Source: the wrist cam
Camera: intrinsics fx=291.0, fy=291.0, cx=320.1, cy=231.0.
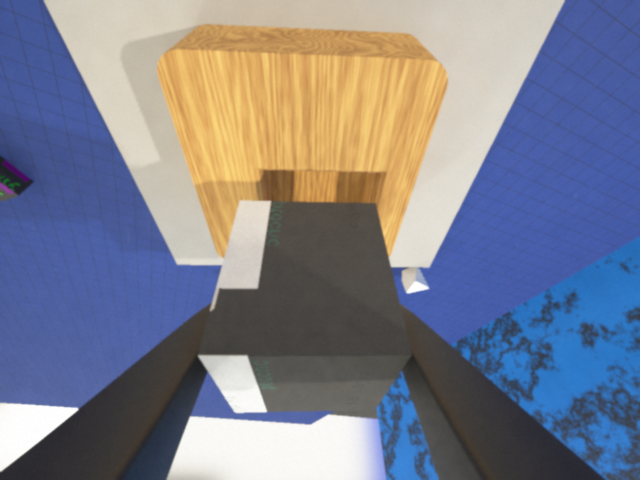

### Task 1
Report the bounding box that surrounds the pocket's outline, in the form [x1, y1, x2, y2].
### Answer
[258, 171, 382, 253]
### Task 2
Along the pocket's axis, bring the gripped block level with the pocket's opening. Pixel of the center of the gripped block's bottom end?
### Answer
[308, 215]
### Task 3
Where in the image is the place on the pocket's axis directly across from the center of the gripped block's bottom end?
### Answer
[319, 249]
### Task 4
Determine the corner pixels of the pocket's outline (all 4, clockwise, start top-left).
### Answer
[258, 171], [382, 174], [364, 253], [268, 252]
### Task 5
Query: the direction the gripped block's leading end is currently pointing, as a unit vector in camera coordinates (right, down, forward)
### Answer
[-0.02, -0.71, 0.70]
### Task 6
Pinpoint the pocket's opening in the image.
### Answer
[318, 218]
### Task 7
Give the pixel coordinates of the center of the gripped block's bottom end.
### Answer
[307, 246]
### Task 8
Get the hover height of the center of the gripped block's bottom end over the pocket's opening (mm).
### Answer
22.6 mm
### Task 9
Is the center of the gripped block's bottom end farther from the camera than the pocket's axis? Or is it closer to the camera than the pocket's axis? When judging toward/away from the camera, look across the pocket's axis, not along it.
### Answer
Closer
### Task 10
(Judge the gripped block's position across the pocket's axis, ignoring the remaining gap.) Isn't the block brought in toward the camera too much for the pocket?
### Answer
Yes
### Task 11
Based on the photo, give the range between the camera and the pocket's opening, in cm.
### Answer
16.2 cm
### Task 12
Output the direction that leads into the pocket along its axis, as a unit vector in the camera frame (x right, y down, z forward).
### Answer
[-0.02, -0.72, 0.70]
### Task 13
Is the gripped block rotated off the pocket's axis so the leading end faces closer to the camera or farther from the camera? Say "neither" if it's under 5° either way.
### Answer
neither
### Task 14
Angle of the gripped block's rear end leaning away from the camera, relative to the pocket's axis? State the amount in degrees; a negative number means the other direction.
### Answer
0
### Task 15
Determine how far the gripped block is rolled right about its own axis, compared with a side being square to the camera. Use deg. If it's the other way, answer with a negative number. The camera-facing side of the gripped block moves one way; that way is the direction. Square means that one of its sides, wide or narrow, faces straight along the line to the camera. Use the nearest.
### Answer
0
